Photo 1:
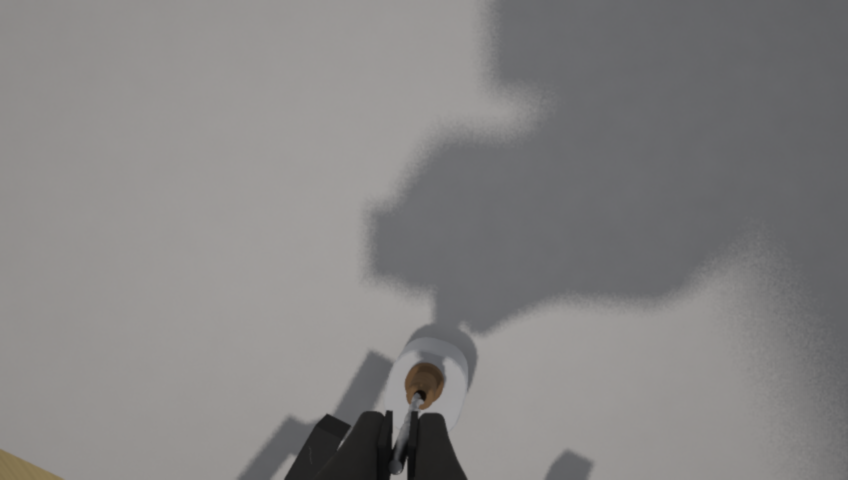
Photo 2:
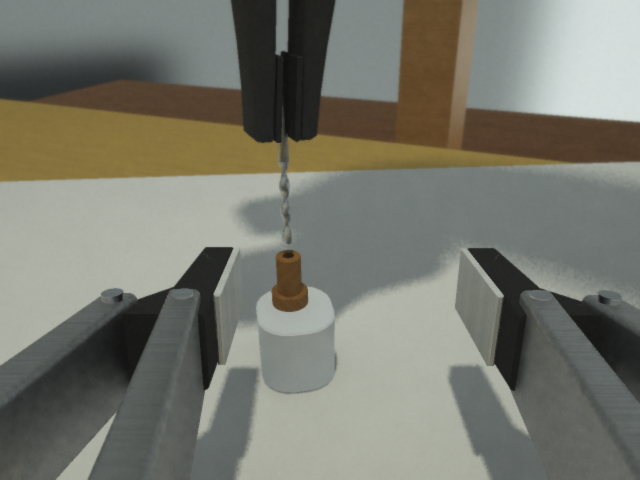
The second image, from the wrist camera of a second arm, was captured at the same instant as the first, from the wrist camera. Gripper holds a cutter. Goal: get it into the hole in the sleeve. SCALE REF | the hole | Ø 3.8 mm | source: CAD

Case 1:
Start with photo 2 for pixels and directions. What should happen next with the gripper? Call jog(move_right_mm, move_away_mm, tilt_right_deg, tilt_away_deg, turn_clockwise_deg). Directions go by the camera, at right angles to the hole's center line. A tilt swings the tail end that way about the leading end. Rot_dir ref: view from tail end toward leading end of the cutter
jog(0.2, -0.5, 0, 0, 0)
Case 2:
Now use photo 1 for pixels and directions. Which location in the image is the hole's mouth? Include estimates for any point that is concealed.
(420, 396)
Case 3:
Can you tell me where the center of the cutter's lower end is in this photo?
(418, 398)
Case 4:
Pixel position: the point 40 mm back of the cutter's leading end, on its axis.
(401, 449)
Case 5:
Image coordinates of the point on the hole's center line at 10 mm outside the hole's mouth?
(416, 406)
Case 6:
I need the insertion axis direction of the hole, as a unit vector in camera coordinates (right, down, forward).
[0.08, 0.00, 1.00]
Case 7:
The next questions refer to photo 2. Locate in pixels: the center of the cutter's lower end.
(287, 242)
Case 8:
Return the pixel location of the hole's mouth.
(288, 255)
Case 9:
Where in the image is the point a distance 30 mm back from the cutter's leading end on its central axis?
(282, 152)
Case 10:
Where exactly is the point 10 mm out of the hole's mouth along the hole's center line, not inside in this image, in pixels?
(286, 227)
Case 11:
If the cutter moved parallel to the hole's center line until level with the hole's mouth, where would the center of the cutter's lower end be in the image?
(287, 254)
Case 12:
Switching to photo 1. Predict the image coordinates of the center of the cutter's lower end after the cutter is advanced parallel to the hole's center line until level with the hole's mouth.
(420, 394)
